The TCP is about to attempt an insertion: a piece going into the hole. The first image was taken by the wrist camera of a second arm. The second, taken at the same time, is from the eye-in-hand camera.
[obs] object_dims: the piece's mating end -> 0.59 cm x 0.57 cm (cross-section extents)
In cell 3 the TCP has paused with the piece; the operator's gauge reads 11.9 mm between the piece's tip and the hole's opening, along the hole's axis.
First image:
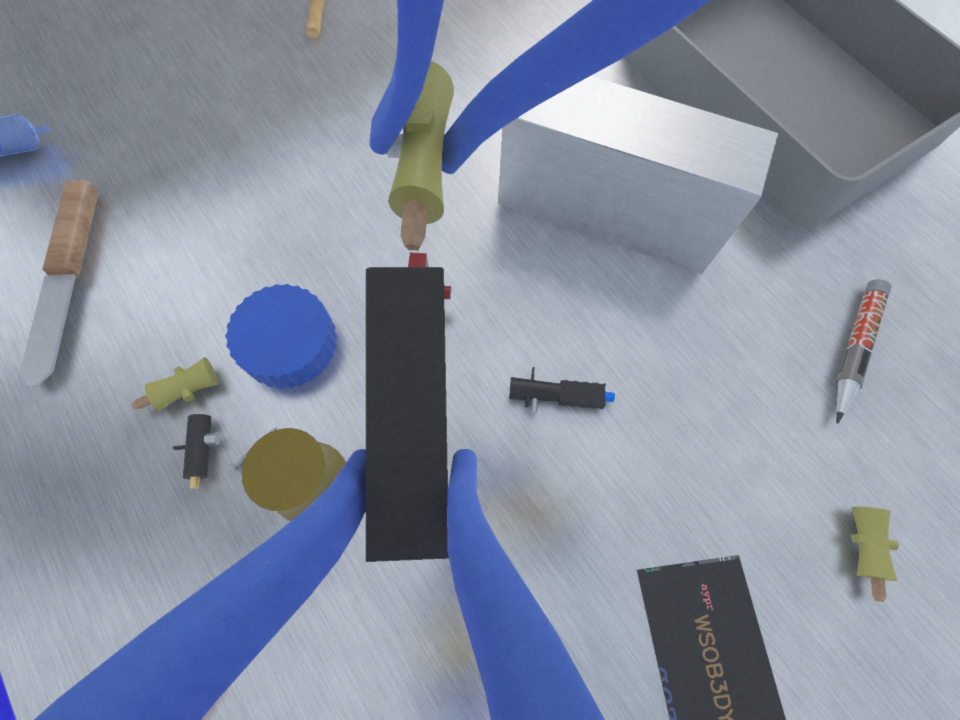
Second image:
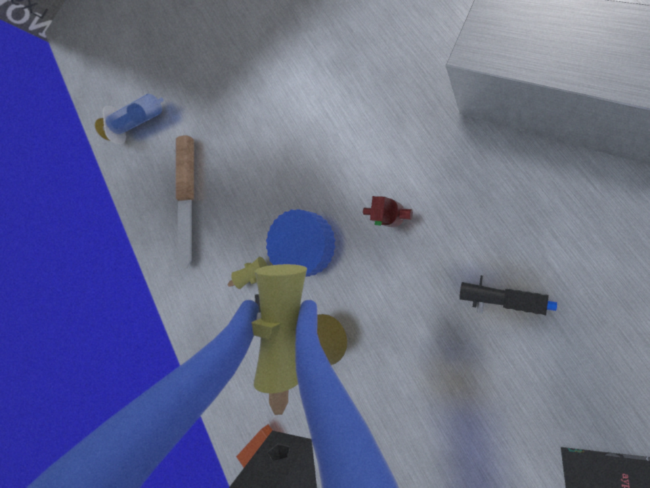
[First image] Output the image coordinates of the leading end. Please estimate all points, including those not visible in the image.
[412, 247]
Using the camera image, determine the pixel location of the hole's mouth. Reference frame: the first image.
[412, 295]
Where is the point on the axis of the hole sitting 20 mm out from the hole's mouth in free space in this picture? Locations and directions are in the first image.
[411, 210]
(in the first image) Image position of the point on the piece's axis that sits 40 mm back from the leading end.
[426, 100]
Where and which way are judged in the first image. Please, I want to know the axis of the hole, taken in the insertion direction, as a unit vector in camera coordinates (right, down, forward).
[0.03, 0.99, -0.12]
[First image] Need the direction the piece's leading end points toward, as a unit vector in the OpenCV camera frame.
[-0.06, 0.97, -0.23]
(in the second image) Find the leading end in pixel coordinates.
[278, 411]
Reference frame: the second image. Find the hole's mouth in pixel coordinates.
[279, 451]
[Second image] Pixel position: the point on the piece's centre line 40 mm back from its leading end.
[281, 283]
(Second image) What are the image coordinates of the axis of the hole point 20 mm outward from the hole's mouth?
[271, 392]
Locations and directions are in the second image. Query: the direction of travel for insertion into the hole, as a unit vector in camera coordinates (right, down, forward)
[0.09, 0.98, 0.19]
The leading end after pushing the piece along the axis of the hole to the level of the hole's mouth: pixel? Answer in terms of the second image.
[282, 446]
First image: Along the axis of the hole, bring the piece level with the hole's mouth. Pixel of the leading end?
[413, 297]
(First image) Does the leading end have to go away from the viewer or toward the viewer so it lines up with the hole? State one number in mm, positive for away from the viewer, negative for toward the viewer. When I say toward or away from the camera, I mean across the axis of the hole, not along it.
-2.4
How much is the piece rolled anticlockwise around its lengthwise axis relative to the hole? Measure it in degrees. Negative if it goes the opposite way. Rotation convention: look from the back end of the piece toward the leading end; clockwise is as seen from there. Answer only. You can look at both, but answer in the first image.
-5
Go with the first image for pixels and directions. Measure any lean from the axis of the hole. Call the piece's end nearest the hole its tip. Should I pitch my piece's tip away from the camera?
Yes.
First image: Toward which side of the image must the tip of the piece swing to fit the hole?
Right
